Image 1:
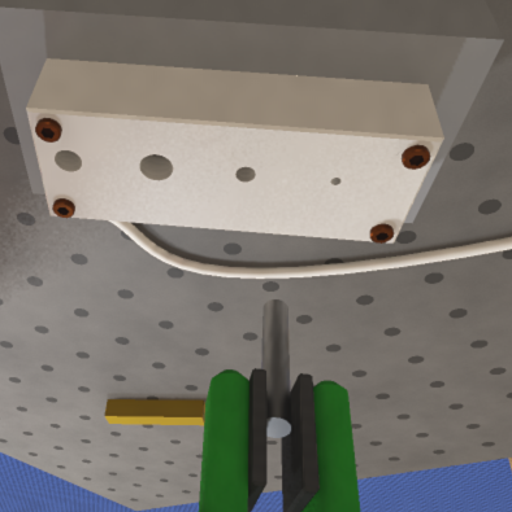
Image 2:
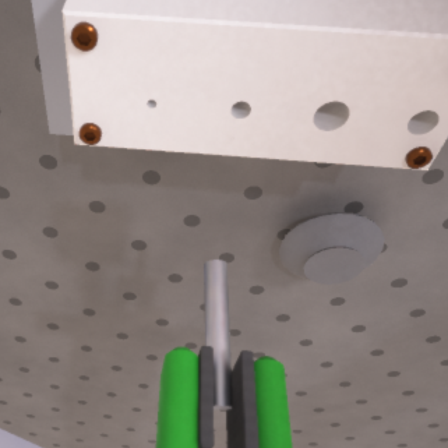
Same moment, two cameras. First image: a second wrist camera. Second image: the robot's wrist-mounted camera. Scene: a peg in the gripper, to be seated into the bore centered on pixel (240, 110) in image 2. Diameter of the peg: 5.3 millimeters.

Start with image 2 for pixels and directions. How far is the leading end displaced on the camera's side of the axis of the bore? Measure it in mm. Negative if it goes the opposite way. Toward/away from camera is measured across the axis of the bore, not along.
-6.3
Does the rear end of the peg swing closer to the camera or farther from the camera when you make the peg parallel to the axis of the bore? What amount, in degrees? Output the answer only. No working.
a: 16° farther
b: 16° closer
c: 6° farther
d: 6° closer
b
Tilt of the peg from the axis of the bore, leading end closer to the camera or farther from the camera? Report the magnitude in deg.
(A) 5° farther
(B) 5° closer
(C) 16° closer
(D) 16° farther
C
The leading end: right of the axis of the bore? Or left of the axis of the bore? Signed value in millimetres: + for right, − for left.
-7.8
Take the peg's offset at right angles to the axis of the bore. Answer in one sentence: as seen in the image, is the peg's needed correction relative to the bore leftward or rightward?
Its needed correction is rightward.
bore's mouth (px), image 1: (245, 174)
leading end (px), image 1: (275, 309)
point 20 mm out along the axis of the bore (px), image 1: (244, 227)
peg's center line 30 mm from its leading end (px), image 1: (275, 420)
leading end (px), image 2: (215, 264)
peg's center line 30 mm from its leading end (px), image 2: (219, 399)
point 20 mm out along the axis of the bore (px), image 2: (244, 155)
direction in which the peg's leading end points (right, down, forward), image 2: [0.04, -0.91, 0.40]
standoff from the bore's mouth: 50.3 mm
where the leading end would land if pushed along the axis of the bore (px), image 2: (213, 131)
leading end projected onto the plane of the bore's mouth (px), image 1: (273, 154)
